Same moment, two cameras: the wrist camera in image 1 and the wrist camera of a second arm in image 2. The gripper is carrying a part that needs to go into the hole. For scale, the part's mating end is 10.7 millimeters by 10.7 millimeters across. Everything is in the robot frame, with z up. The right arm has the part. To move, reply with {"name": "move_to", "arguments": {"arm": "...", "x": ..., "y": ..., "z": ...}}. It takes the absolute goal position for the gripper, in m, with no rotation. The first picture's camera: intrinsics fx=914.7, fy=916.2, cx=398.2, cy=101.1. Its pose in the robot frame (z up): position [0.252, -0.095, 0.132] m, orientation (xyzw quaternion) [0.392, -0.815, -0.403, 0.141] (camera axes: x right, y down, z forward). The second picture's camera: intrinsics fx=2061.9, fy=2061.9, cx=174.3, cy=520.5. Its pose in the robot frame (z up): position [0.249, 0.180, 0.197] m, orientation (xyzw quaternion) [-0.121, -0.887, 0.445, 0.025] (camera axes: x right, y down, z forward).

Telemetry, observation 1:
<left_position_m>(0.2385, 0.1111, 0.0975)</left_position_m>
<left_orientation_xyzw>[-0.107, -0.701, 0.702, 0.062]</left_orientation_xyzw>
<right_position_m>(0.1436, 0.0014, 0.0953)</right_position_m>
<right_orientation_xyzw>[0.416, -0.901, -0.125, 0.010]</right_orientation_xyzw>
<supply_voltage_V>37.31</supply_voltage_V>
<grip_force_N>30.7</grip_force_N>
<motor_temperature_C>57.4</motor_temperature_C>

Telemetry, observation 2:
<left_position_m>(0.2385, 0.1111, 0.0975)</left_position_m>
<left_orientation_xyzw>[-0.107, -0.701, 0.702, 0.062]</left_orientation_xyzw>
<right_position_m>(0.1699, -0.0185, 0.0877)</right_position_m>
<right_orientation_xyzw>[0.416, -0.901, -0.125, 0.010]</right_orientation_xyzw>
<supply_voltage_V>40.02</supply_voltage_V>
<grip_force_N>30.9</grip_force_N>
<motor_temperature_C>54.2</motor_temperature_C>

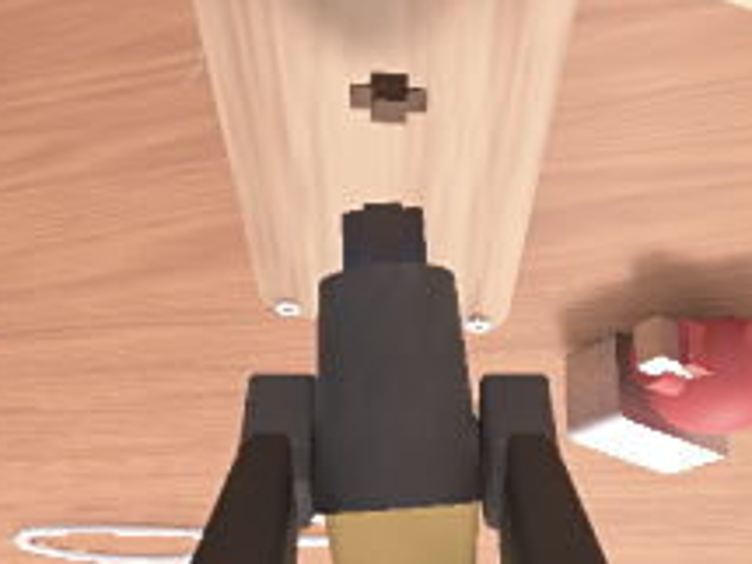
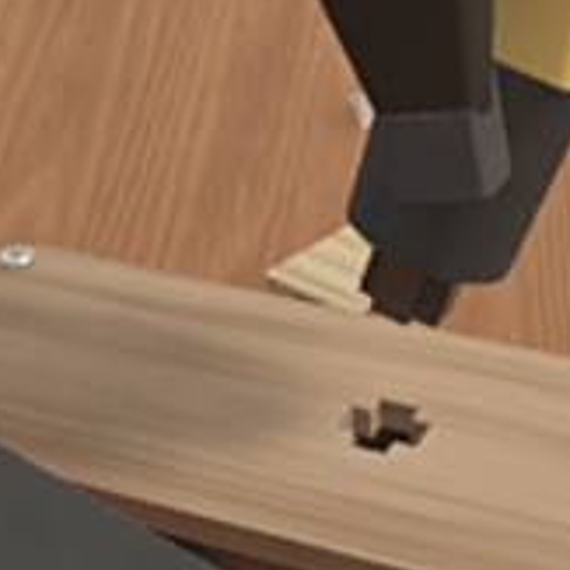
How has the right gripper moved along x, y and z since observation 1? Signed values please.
(0.0263, -0.0199, -0.0076)
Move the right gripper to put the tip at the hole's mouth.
{"name": "move_to", "arguments": {"arm": "right", "x": 0.1723, "y": -0.0194, "z": 0.0699}}
